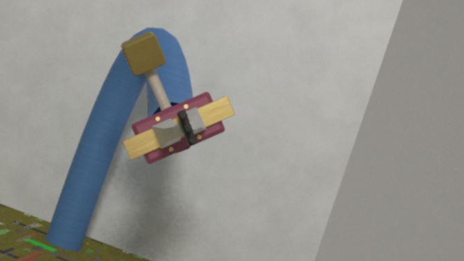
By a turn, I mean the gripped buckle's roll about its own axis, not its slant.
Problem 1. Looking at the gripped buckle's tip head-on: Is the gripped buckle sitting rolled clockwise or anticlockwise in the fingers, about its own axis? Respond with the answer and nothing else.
clockwise
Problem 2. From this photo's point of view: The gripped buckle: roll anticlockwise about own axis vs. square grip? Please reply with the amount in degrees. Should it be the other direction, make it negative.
-4
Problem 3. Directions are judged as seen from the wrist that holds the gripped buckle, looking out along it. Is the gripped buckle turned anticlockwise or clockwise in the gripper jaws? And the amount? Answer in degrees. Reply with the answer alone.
4° anticlockwise
